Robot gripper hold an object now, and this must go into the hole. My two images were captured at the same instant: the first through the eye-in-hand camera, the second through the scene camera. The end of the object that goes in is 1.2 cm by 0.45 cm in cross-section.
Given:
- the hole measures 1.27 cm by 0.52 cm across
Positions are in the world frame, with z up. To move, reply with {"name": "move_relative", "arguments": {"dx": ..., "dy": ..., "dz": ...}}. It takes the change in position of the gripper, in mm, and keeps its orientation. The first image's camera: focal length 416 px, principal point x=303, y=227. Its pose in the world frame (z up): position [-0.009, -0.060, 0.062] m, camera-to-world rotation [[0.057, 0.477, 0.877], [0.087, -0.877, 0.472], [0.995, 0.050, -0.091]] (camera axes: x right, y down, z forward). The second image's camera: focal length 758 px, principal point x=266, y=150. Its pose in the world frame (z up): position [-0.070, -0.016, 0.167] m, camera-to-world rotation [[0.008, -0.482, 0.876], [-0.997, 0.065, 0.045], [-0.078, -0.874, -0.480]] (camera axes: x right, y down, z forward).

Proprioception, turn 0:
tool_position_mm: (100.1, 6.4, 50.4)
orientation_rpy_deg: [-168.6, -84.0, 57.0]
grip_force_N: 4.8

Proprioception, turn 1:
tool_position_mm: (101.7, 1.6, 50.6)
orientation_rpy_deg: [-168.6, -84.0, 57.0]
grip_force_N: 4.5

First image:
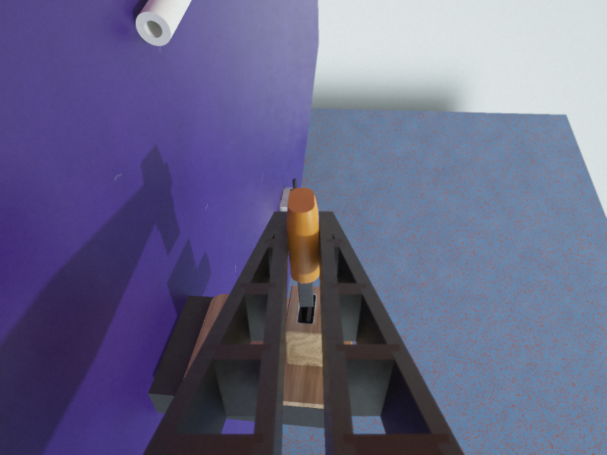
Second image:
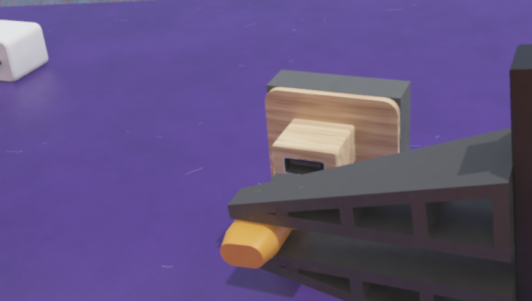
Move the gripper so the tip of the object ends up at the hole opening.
{"name": "move_relative", "arguments": {"dx": 6.8, "dy": -2.9, "dz": 0.1}}

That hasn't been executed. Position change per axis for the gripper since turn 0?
(1.6, -4.8, 0.2)

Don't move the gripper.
{"name": "move_relative", "arguments": {"dx": 0.0, "dy": 0.0, "dz": 0.0}}
